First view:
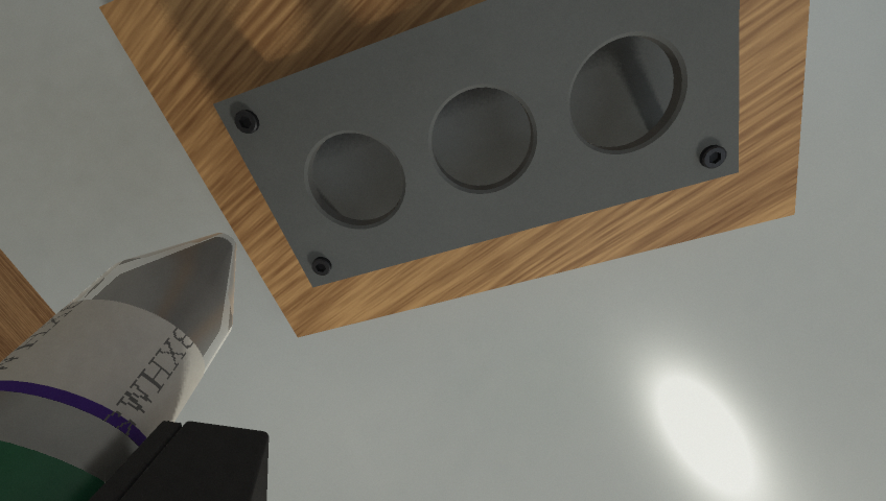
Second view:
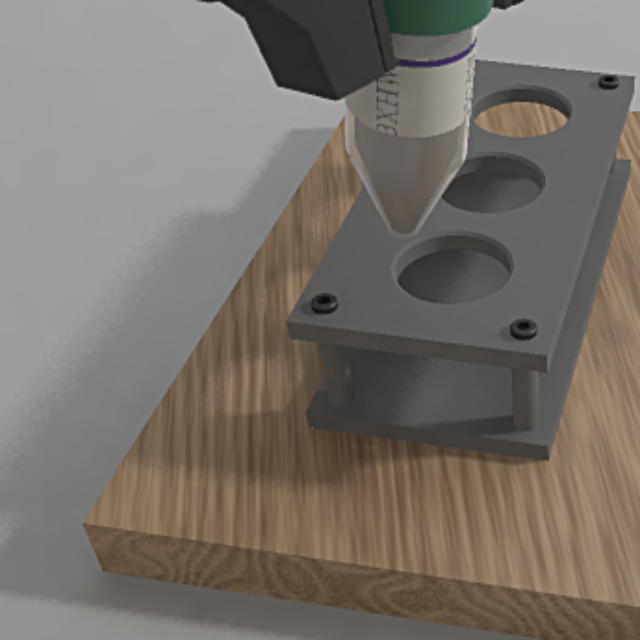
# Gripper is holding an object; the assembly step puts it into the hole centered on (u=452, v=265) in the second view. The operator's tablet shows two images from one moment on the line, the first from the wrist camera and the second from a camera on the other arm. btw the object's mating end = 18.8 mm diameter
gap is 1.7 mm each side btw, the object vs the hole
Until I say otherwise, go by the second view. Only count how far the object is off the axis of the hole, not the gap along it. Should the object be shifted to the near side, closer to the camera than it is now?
No
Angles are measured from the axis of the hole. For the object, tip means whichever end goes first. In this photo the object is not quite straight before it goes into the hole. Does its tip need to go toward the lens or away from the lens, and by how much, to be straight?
Toward the lens, 6°
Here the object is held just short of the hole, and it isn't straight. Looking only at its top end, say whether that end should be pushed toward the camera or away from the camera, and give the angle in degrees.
Away from the camera, 6°
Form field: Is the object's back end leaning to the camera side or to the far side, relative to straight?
The back end leans 6° to the camera side.
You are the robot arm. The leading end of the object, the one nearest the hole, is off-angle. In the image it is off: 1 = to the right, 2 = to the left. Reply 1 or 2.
2
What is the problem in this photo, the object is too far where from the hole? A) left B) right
A
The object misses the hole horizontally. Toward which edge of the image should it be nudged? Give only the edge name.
right
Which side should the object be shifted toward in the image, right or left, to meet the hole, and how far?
Right, 8 mm
